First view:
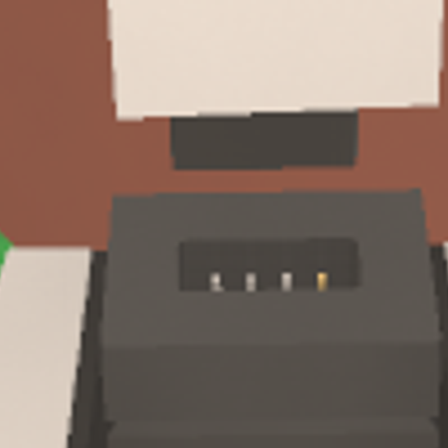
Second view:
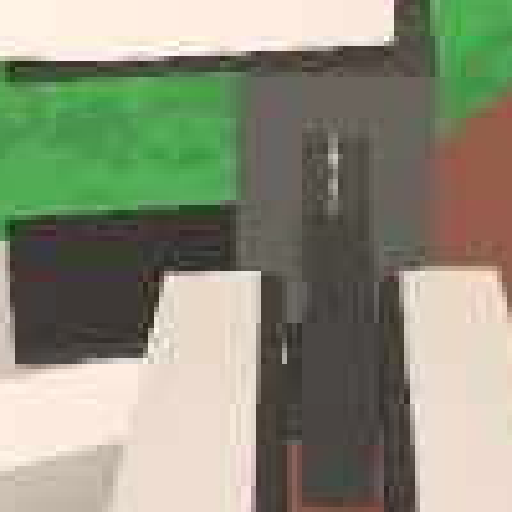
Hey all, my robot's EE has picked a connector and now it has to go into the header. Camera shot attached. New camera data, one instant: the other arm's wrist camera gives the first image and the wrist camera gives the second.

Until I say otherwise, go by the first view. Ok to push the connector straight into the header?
Yes. It's lined up and straight, so push it straight in.
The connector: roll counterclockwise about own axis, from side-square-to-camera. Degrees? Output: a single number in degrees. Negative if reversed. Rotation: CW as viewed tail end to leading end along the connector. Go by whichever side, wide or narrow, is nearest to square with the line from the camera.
0.0
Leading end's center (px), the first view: (264, 149)
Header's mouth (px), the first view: (268, 264)
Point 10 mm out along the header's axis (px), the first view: (266, 172)
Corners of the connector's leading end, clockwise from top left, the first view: (173, 129), (353, 126), (357, 170), (171, 173)
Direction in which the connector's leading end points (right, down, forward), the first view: [0.03, 0.89, 0.46]
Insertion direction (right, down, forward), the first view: [0.03, 0.89, 0.46]
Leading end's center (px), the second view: (336, 286)
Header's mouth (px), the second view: (334, 209)
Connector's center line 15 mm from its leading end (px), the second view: (339, 393)
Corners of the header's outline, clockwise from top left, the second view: (302, 133), (369, 134), (365, 283), (299, 282)
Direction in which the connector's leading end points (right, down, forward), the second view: [0.02, -0.33, 0.94]
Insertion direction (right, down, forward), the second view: [0.02, -0.33, 0.94]
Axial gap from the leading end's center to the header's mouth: 12.4 mm
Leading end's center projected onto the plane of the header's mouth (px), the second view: (334, 208)
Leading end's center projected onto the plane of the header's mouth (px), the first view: (266, 264)
